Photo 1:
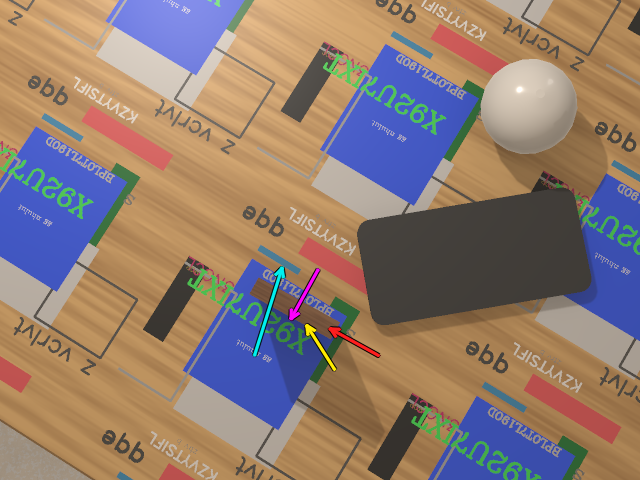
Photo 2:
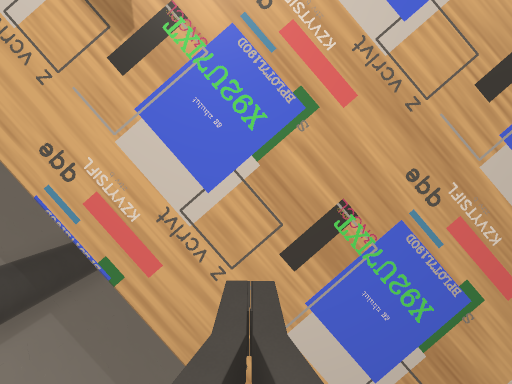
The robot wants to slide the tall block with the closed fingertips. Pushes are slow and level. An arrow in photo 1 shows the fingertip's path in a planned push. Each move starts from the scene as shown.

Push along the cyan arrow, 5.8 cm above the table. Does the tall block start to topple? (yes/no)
yes

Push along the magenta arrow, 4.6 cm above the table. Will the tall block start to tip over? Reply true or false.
true

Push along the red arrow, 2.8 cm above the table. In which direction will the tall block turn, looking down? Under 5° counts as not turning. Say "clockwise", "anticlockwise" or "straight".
straight
